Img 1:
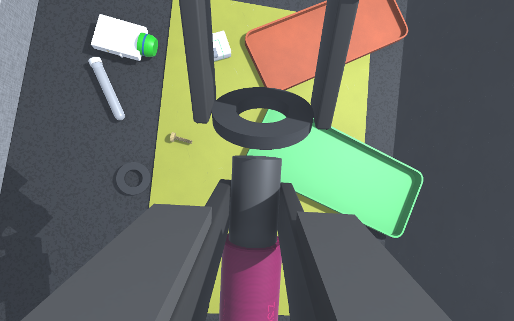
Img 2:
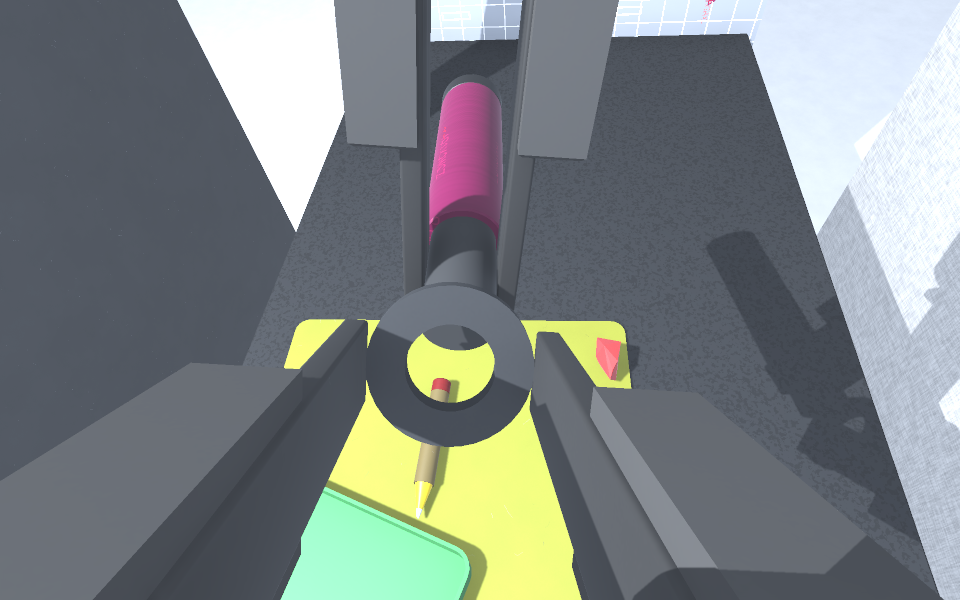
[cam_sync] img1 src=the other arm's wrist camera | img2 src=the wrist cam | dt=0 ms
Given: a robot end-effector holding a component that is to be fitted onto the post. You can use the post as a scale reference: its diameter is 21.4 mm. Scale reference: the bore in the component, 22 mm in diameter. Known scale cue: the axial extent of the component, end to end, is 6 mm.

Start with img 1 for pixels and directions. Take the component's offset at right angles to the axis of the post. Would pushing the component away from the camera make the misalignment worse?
No
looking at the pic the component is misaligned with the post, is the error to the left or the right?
to the right
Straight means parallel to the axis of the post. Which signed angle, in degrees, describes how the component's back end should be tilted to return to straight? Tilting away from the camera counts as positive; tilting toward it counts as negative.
+34°
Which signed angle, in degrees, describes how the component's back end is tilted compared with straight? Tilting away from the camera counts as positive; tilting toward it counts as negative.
-34°
